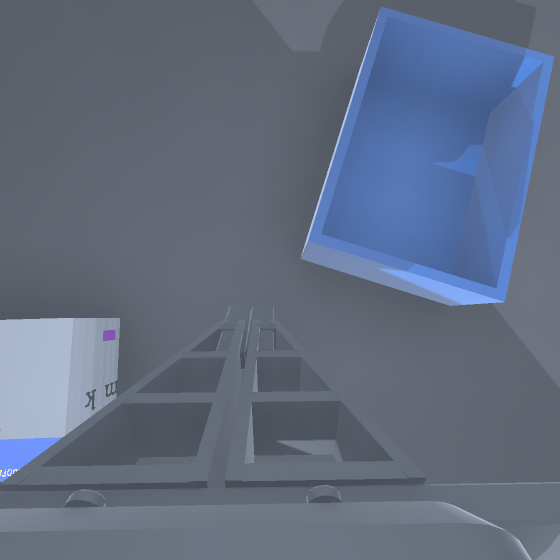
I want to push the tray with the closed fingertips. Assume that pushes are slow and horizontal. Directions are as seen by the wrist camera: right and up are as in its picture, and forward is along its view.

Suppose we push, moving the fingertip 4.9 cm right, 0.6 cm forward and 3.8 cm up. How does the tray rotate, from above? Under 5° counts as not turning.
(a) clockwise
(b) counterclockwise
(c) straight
c

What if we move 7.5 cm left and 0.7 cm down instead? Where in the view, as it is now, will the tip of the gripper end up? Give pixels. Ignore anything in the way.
[79, 329]

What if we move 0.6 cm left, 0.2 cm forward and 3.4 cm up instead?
[238, 234]

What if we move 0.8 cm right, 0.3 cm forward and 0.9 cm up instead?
[271, 292]
